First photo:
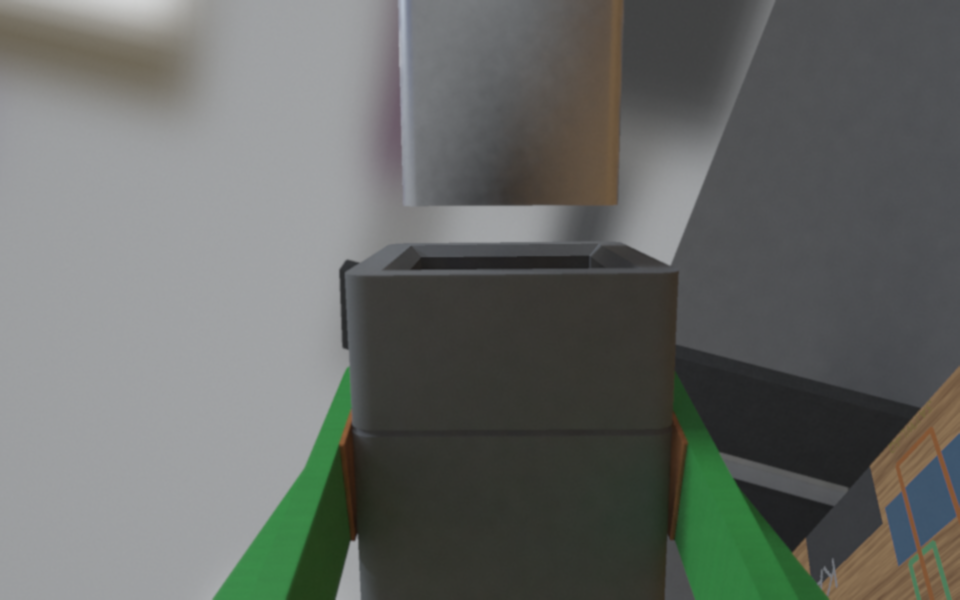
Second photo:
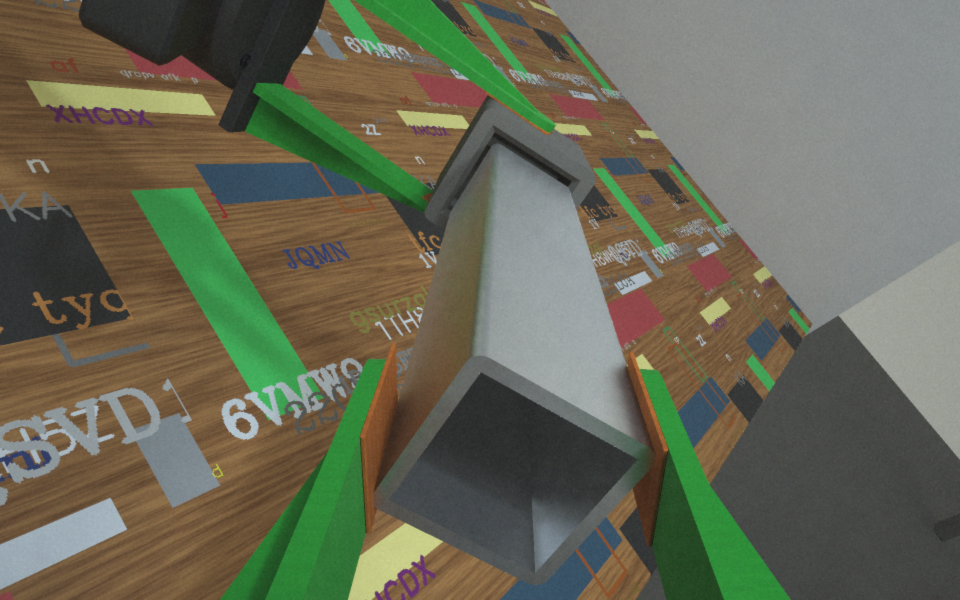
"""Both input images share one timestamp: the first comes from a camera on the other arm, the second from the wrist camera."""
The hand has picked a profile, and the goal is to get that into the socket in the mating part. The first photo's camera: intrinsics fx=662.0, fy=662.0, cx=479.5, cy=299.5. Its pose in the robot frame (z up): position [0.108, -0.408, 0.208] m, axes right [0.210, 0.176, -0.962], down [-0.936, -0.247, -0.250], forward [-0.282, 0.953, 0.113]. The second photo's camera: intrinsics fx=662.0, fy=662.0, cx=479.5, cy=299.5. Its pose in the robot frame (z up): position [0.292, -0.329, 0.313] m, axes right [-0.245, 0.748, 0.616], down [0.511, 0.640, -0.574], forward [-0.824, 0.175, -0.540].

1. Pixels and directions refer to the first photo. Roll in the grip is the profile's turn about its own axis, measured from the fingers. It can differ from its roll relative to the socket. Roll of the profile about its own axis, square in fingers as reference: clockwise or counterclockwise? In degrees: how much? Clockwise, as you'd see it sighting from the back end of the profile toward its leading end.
clockwise, 30°
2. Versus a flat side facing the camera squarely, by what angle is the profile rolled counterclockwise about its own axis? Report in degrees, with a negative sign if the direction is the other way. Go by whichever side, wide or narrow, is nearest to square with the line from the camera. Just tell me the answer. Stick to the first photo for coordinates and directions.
+2
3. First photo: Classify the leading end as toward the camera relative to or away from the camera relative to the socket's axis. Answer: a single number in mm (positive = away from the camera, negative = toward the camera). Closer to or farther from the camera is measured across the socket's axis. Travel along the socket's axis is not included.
+0.2
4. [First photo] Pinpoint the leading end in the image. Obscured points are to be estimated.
[507, 202]
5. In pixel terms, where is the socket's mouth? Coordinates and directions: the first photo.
[507, 254]
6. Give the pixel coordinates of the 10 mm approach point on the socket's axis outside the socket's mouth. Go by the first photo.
[507, 191]
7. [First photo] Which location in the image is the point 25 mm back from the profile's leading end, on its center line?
[508, 36]
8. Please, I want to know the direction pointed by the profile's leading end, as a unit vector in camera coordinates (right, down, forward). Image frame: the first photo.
[0.01, 0.98, 0.18]
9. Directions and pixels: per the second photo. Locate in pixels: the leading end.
[509, 204]
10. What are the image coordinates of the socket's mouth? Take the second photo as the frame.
[508, 196]
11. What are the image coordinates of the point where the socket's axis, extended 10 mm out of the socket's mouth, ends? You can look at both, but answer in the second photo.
[508, 204]
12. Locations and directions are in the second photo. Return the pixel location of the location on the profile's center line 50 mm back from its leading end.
[509, 257]
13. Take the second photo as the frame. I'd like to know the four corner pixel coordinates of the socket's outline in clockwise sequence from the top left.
[494, 133], [572, 182], [522, 255], [446, 210]
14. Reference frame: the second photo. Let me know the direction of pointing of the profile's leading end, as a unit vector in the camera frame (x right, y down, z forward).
[0.04, -0.41, 0.91]
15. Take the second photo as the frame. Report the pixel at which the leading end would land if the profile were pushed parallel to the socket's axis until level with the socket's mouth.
[509, 197]
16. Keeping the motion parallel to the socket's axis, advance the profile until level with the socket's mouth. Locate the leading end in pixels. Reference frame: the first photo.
[508, 254]
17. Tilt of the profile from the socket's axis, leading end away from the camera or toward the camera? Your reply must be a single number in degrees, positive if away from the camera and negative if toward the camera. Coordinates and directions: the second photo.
0
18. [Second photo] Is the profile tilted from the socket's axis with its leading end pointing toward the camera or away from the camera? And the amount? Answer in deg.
0°
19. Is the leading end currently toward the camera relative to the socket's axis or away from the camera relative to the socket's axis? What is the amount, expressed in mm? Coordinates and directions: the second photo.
away, 0.2 mm
